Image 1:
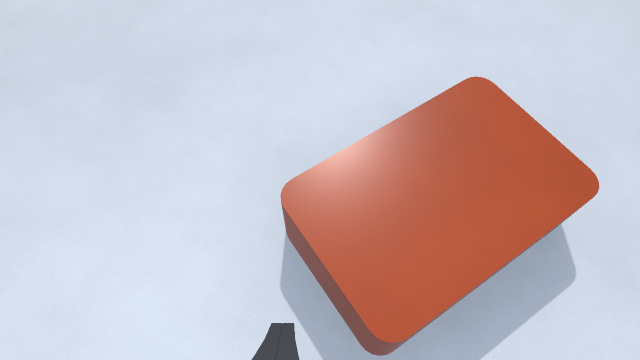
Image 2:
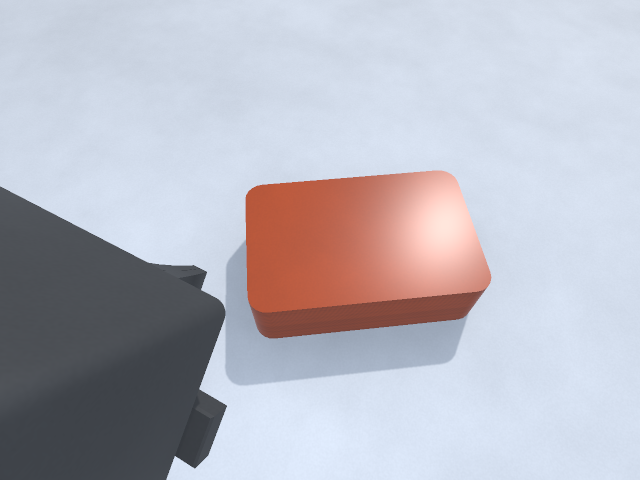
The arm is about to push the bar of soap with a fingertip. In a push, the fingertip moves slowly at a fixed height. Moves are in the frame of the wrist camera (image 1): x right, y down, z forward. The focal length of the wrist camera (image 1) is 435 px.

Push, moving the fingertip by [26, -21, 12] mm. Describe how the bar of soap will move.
It slides along with almost no turn.
